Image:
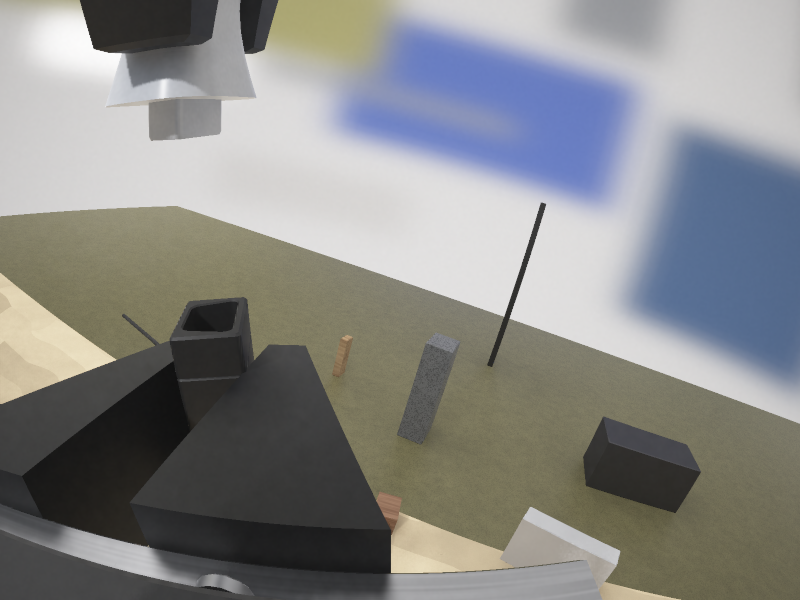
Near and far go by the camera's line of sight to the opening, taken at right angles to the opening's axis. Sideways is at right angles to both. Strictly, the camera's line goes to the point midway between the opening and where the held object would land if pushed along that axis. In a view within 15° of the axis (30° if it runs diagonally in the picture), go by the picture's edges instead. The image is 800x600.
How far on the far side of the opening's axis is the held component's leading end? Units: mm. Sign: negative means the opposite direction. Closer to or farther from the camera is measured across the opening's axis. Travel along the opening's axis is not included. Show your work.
Tip at (183, 137), opening at (210, 315)
Gap along the axis ≈ 28.8 mm
Pushed straight in, it lands at (198, 308)
Its miss has a component of 8.1 px to the far side
Scale that way ≈ 2.08 px/mm
Offset = 8.1 / 2.08 = 3.9 mm
=> 3.9
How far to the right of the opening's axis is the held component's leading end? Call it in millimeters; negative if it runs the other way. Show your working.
Tip at (183, 137), opening at (210, 315)
Gap along the axis ≈ 28.8 mm
Pushed straight in, it lands at (198, 308)
Its miss has a component of 11.1 px left
Scale that way ≈ 5.8 px/mm
Offset = 11.1 / 5.8 = 1.9 mm
=> -1.9
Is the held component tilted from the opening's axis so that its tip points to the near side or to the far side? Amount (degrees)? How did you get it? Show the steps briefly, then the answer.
If it were straight, the held component would be seen about 91° from end-on
It's seen about 88° from end-on
Its rear end leans 91 - 88 = 3° to the near side, so its tip points to the far side
=> 3 deg to the far side
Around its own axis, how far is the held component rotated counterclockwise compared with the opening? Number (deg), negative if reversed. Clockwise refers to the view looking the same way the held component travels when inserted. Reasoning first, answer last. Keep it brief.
Across its tip, its midline runs from (166, 138) to (202, 136)
Matched to the opening, that would run from (162, 139) to (205, 136)
So it's rolled about 22° clockwise
=> -22
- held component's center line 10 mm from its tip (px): (183, 75)
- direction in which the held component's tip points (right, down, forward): [-0.05, 0.92, 0.39]
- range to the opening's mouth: 7.7 cm
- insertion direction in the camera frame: [-0.02, 0.94, 0.35]
